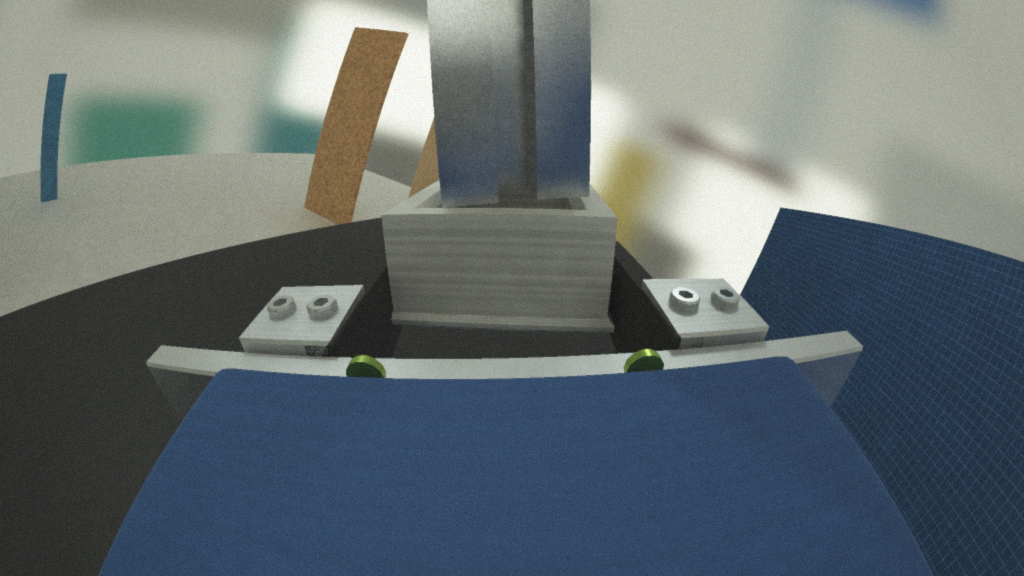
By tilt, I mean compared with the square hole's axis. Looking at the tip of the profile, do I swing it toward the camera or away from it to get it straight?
Toward
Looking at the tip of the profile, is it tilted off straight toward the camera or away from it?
Away
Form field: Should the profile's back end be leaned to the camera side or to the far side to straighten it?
The back end should be leaned 5° to the far side.
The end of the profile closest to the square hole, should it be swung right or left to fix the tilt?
It should be swung left.
